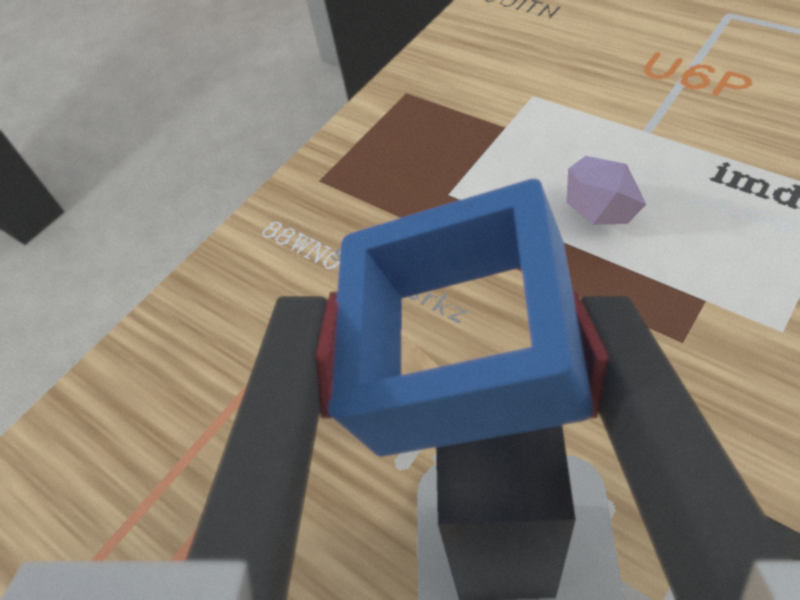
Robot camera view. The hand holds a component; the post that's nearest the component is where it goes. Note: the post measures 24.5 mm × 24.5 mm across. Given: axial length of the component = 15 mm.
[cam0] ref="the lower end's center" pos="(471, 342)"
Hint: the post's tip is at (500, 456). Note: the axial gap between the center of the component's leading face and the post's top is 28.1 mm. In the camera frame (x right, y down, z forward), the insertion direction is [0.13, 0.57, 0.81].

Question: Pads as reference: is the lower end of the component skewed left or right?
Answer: right

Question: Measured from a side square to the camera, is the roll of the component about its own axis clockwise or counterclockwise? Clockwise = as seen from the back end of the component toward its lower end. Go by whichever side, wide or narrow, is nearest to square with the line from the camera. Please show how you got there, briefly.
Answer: Across its lower end, its midline runs from (376, 364) to (577, 318)
Square to the camera, that would run from (384, 400) to (561, 283)
So it's rolled about 25° clockwise
=> clockwise

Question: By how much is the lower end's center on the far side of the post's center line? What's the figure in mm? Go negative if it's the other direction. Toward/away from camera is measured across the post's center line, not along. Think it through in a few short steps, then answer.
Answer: Lower end at (471, 342), post at (500, 456)
Gap along the axis ≈ 28.1 mm
Pushed straight on, it lands at (478, 417)
Its miss has a component of 39.9 px away from the camera
Scale that way ≈ 4.84 px/mm
Offset = 39.9 / 4.84 = 8.2 mm
=> 8.2

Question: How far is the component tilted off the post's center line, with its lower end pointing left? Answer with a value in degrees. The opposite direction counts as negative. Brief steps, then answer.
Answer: Lower end at (471, 342)
10 mm back along its center line: (450, 309)
If it were straight, that would be at (468, 307)
The difference has a component of 18.8 px left
At about 6.62 px/mm, that's 18.8 / 6.62 = 2.8 mm
Its back end leans asin(2.8 / 10) = 16° that way, so its lower end points right
=> -16

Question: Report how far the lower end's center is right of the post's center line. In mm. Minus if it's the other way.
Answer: -3.8

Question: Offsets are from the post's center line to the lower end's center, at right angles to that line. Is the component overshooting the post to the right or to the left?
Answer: left

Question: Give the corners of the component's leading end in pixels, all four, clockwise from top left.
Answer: (379, 284), (562, 234), (595, 420), (373, 459)

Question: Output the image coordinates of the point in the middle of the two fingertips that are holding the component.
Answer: (452, 319)

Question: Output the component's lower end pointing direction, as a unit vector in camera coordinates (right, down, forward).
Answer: [0.40, 0.54, 0.74]

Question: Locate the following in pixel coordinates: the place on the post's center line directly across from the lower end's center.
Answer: (498, 386)
